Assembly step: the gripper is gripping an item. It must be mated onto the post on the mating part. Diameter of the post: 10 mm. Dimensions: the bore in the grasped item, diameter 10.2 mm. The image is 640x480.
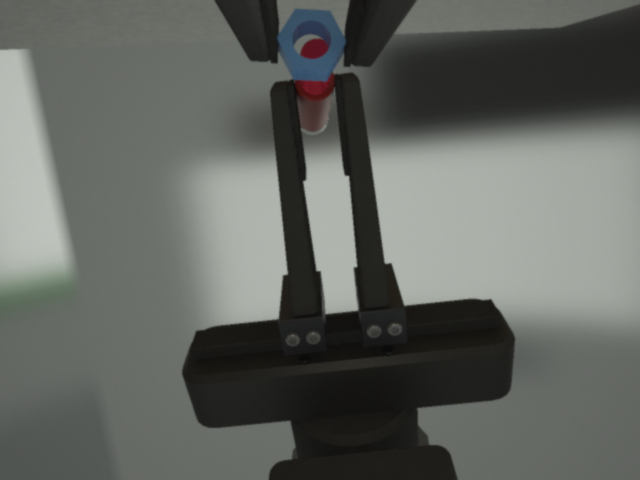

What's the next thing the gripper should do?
Shift the item 1.8 mm right. Then push it straight on.

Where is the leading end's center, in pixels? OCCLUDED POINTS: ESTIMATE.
(310, 52)

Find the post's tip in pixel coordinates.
(317, 54)

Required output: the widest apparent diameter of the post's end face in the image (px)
34

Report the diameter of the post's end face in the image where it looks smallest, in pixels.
33

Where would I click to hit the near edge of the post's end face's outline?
(316, 71)

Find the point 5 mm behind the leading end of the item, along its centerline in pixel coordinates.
(311, 45)

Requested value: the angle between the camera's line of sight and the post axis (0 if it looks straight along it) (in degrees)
22

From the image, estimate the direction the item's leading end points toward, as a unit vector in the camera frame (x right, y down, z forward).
[-0.05, 0.01, 1.00]

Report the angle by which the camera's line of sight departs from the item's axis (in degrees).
22

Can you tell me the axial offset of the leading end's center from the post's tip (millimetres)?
1.5

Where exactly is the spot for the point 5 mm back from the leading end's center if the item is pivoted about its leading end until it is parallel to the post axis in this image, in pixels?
(311, 45)

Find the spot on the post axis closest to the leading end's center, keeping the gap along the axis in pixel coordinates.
(317, 52)

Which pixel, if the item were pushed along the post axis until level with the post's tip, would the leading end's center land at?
(310, 54)
